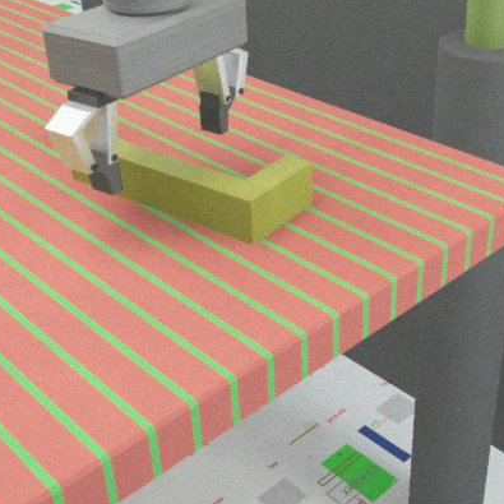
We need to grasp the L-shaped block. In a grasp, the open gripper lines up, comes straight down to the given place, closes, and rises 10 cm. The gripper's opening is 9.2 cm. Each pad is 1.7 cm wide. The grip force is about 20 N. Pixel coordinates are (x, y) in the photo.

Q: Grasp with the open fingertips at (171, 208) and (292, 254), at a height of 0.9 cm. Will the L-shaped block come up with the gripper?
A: No.
